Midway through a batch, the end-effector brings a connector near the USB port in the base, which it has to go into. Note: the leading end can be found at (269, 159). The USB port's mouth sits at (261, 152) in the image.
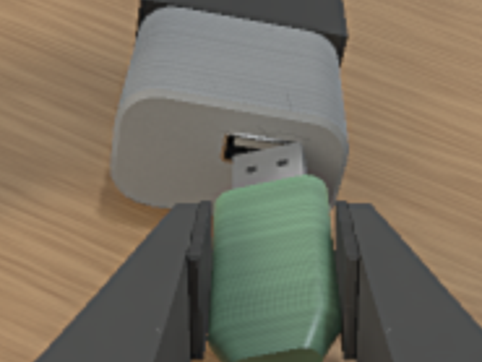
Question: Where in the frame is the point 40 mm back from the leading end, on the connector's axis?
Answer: (274, 315)

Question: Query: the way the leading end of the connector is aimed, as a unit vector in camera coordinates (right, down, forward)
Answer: [-0.02, -0.62, 0.79]

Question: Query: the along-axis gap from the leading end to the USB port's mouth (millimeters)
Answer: 1.0 mm

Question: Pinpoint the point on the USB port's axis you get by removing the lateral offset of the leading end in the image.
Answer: (261, 155)

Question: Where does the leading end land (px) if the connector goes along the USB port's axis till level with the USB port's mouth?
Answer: (269, 155)

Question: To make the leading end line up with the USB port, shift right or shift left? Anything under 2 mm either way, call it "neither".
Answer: neither

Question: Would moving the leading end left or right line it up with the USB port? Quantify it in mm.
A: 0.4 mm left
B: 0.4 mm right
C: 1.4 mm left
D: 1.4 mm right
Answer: C

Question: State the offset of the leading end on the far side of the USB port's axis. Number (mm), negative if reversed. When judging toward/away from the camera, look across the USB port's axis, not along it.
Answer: 0.6

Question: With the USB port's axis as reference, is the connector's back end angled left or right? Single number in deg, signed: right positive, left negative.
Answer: 1

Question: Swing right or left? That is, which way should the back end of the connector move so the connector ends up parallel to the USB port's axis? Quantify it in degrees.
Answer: Left, 1 degree

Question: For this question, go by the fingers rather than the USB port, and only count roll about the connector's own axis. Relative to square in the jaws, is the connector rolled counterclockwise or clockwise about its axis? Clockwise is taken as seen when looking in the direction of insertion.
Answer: Counterclockwise

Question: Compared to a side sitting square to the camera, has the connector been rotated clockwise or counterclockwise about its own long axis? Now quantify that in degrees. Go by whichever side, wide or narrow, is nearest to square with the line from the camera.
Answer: Counterclockwise, 12 degrees

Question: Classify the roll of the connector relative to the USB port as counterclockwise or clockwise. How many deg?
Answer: Counterclockwise, 25 degrees

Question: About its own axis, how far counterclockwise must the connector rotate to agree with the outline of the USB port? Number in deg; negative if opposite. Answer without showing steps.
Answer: -25
